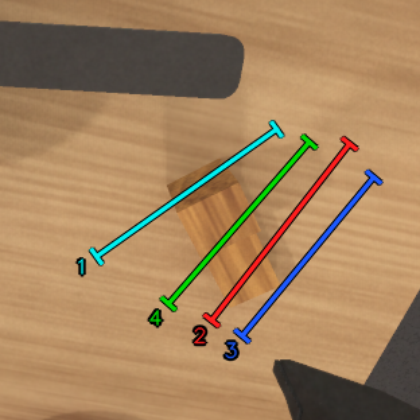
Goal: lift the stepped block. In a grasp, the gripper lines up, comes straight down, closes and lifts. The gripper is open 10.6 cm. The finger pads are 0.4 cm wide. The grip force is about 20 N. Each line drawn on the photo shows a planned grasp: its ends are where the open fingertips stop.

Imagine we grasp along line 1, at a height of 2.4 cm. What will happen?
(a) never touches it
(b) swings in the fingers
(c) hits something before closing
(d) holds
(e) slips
d
